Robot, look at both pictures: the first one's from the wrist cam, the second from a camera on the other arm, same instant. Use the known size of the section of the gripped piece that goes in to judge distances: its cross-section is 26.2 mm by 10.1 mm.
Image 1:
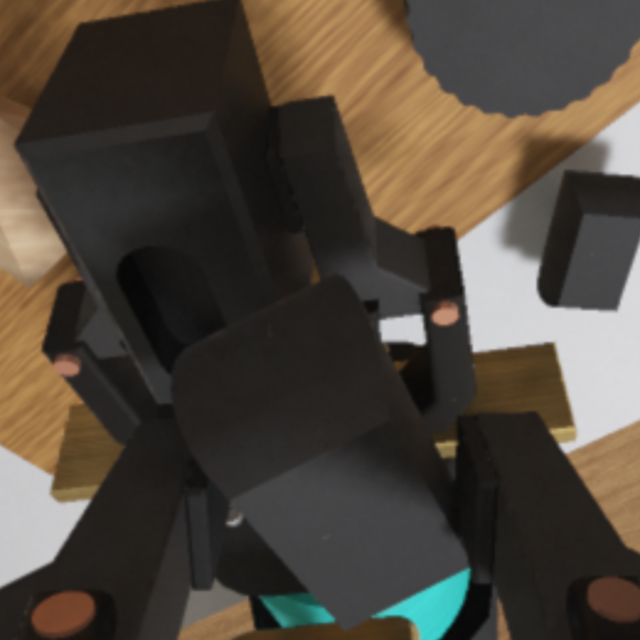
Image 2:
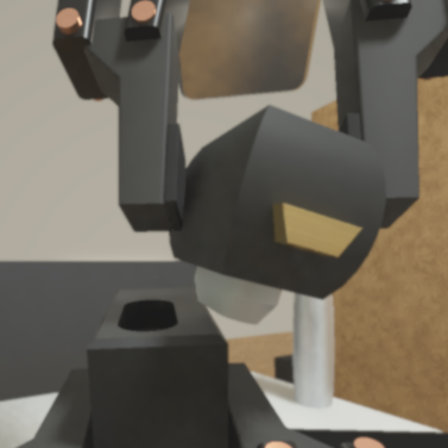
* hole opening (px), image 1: (181, 321)
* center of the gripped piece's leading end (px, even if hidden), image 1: (300, 352)
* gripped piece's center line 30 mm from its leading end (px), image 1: (359, 522)
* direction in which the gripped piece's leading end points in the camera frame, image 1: [-0.29, -0.56, 0.78]
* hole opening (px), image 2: (148, 313)
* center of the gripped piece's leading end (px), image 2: (225, 311)
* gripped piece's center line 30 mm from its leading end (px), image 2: (268, 157)
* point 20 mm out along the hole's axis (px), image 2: (144, 217)
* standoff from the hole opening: 2 mm
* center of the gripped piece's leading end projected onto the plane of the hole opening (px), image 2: (225, 319)
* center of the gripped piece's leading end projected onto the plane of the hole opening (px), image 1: (301, 343)
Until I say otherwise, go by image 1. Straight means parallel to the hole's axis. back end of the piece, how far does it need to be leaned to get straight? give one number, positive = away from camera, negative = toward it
+9.2°
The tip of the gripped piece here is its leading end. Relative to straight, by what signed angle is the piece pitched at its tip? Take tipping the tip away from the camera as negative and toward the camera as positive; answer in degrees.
-9.2°
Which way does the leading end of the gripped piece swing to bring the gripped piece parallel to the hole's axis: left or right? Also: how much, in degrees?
right, 13.7 degrees
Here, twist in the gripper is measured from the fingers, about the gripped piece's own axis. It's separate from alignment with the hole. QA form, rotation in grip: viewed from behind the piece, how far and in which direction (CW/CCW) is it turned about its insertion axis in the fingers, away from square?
21.7° CCW
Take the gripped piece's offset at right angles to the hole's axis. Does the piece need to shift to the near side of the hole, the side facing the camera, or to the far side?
near
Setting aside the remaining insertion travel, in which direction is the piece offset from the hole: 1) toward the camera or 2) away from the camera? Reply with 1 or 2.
2
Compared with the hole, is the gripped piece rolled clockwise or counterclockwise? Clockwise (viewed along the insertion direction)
counterclockwise
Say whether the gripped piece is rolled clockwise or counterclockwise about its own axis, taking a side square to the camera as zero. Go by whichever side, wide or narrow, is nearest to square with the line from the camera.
counterclockwise
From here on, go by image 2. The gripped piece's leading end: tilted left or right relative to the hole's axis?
left
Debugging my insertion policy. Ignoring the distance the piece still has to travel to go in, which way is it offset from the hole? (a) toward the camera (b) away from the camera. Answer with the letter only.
a
